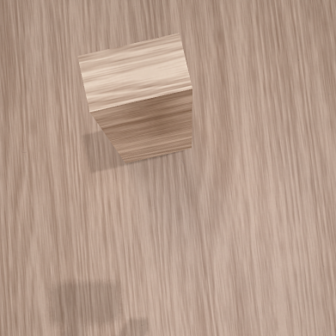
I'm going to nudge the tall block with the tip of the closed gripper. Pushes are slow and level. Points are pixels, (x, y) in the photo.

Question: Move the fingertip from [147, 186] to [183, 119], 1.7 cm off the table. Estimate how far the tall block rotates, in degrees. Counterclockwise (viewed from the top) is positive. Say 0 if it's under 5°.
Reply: 34
